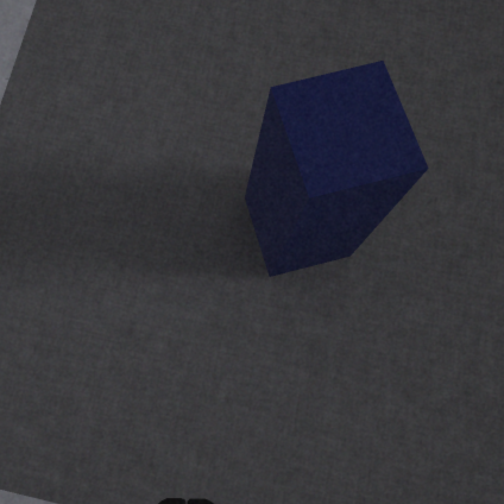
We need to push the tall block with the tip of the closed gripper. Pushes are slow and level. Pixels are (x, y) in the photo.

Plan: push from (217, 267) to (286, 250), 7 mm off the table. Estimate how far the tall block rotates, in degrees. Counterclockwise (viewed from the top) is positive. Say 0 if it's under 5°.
22
